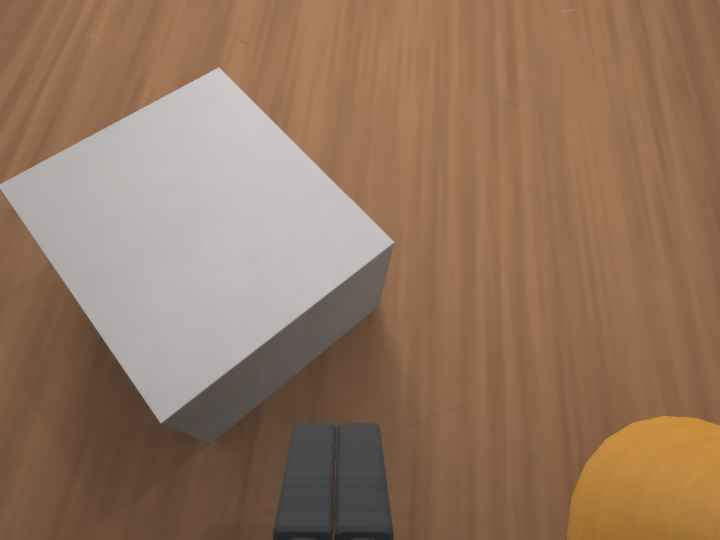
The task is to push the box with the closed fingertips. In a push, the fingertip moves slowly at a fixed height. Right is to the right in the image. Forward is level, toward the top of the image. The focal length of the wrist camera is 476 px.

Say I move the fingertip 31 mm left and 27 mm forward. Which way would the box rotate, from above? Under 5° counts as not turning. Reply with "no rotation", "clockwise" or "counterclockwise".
clockwise

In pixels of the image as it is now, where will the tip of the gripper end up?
[196, 344]
